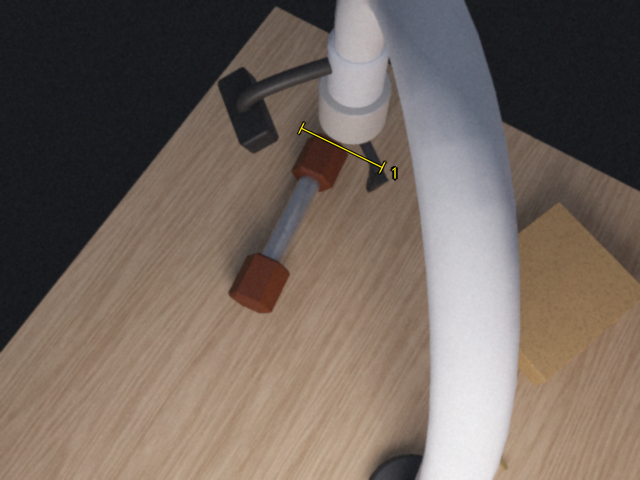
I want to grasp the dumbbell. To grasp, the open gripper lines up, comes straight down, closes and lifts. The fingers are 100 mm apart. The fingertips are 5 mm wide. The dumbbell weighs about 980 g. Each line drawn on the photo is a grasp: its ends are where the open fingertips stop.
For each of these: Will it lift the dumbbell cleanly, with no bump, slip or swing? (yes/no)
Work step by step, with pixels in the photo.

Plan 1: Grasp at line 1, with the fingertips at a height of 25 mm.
Open fingertips: (301, 128) and (382, 167)
Way in: clear.
The fingers overlap it by 16 mm from their tips.
They only catch its edge, so the first finger pushes it aside.
Answer: no
